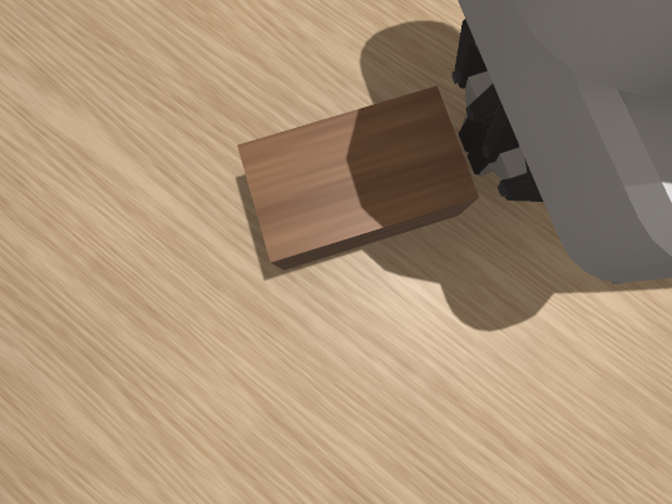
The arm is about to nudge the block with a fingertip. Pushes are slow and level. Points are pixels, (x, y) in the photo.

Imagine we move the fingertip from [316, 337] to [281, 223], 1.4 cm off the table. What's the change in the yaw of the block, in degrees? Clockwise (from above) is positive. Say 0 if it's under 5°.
42
